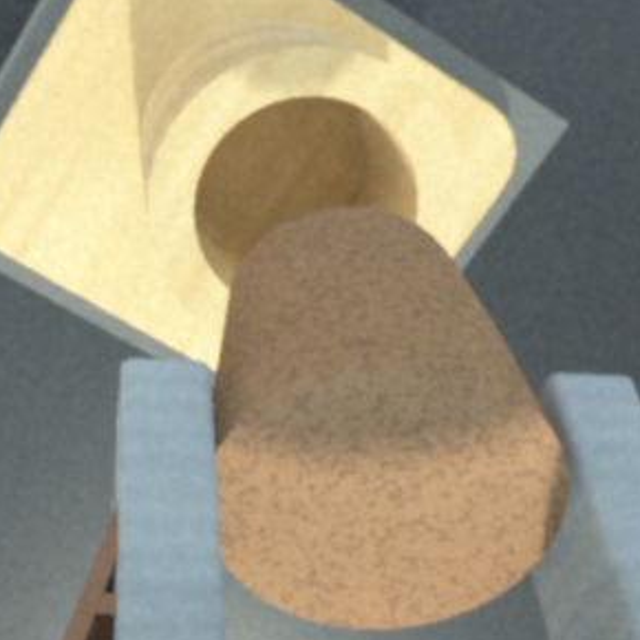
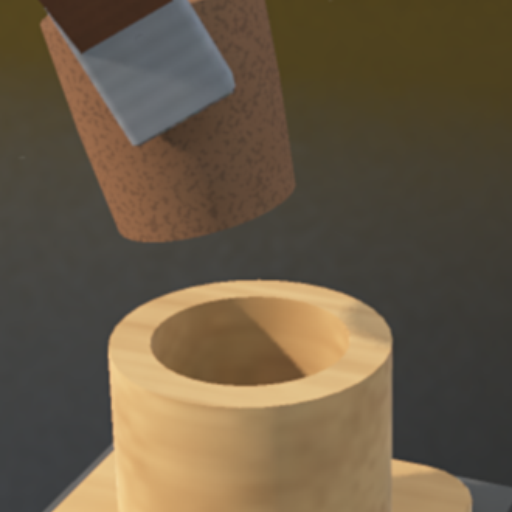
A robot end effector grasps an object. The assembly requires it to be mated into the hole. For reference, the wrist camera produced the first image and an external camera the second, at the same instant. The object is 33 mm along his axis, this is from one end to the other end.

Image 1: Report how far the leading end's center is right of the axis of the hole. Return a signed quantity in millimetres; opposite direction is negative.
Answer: 0.6
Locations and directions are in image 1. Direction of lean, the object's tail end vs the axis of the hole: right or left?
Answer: Left
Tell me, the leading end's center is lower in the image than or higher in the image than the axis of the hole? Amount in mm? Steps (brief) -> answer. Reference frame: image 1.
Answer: Leading end at [343, 309], hole at [306, 209]
Gap along the axis ≈ 23.1 mm
Pushed straight in, it lands at [308, 251]
Its miss has a component of 42.2 px down in the image
Scale that way ≈ 6.95 px/mm
Offset = 42.2 / 6.95 = 6.1 mm
Final answer: Lower, 6.1 mm
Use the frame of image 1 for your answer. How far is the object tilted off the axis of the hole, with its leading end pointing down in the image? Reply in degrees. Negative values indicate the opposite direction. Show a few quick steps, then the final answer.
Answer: Leading end at [343, 309]
30 mm back along its center line: [378, 484]
If it were straight, that would be at [412, 426]
The difference has a component of 61.7 px down in the image
At about 9.75 px/mm, that's 61.7 / 9.75 = 6.3 mm
Its tail end leans asin(6.3 / 30) = 12° that way, so its leading end points up in the image
Final answer: -12
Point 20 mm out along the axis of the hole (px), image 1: [335, 252]
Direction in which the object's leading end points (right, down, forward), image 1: [0.05, -0.50, 0.86]
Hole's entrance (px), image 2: [250, 338]
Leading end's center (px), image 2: [206, 204]
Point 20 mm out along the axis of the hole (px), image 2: [246, 219]
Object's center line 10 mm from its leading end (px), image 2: [189, 142]
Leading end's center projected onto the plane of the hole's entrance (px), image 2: [211, 343]
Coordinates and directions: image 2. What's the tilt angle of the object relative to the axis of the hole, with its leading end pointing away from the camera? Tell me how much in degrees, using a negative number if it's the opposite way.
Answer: -4
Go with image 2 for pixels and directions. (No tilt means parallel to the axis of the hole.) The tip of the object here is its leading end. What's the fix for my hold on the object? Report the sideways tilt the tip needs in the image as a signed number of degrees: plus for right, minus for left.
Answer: -13°
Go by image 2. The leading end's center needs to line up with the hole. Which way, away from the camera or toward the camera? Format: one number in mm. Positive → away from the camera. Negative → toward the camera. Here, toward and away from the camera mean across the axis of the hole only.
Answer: 1.3
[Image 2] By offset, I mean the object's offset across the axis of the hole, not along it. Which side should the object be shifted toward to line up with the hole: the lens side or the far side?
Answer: the far side
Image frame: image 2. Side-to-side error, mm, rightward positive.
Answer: -6.0 mm
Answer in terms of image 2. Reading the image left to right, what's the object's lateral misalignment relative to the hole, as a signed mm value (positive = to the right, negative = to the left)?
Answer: -6.0 mm
